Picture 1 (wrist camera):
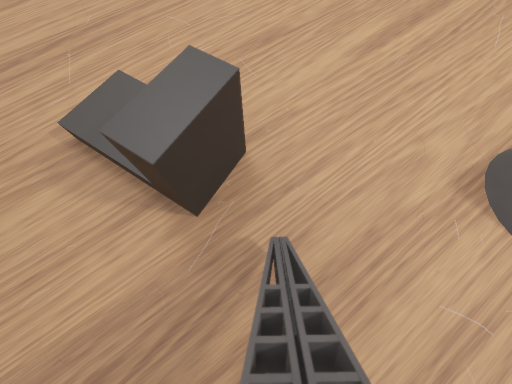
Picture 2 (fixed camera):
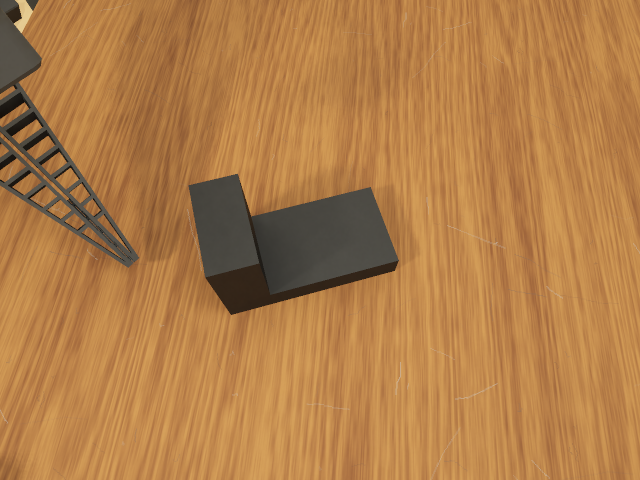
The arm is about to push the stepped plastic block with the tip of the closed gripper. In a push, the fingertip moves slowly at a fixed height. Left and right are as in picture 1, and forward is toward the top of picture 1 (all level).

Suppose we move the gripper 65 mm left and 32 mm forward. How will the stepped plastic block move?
It slides, and turns clockwise by about 30° (seen from above).
